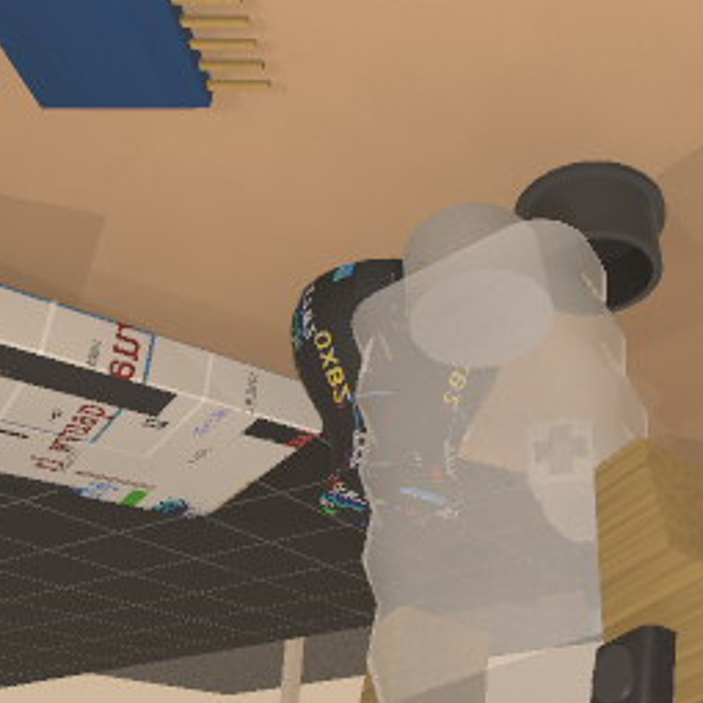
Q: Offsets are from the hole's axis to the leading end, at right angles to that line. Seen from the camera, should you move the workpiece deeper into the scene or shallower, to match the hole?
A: Deeper
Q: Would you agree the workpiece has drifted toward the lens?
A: Yes
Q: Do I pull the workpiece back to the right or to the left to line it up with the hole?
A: right
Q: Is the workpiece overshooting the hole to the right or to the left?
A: left
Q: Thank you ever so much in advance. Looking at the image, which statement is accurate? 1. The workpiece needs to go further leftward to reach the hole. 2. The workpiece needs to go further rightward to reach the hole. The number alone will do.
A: 2
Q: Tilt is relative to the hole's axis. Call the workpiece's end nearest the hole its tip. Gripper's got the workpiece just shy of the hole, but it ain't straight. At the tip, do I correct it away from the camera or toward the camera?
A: Toward
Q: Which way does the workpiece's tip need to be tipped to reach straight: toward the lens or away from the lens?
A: Toward the lens, by 8°.
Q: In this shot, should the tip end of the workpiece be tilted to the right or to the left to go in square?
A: It should be tilted to the right.
